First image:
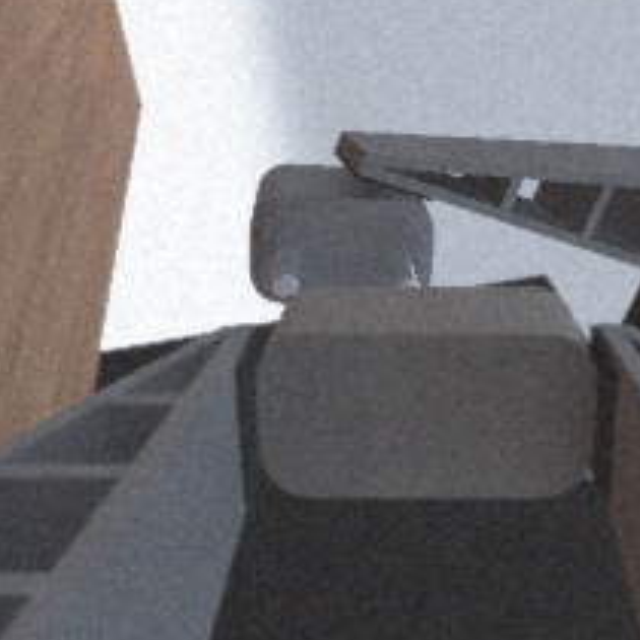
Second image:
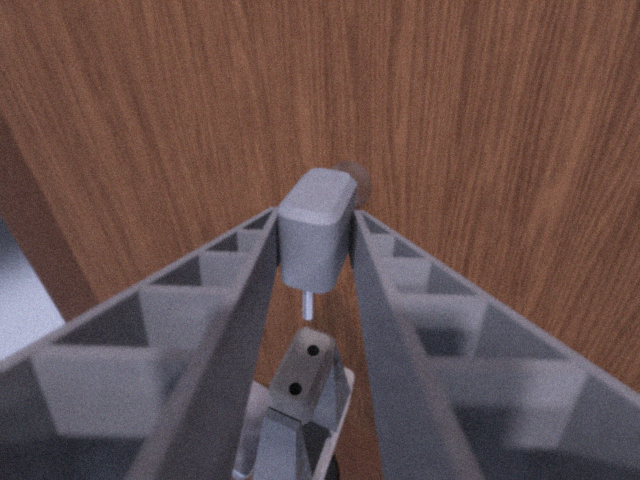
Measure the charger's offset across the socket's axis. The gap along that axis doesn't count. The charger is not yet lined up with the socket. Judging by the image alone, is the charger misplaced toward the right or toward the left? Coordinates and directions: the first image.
Toward the left

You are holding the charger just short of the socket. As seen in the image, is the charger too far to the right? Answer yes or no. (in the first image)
No

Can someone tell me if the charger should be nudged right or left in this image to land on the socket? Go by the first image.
It should be nudged right.

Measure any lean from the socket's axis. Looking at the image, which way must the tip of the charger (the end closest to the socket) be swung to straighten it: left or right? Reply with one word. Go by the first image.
left

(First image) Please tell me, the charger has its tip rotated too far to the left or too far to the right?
Too far to the right.
